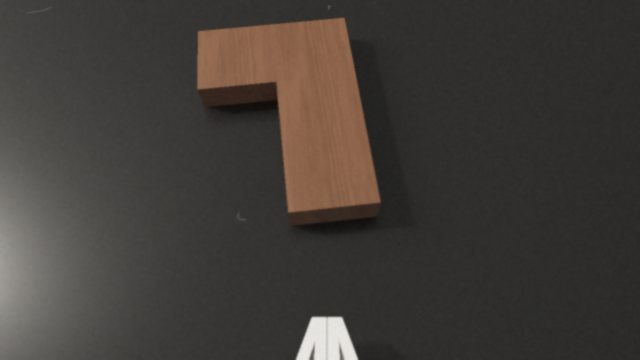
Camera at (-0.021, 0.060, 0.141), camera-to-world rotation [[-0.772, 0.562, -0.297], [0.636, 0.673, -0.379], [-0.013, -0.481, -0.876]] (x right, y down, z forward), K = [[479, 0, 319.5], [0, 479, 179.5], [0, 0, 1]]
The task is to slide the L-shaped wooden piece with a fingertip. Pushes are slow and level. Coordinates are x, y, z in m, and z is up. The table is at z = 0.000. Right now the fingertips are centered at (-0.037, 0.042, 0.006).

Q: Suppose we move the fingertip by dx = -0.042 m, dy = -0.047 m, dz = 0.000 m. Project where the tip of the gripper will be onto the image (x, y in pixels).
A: (333, 146)

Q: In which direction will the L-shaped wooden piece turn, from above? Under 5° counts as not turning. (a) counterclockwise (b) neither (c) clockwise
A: a
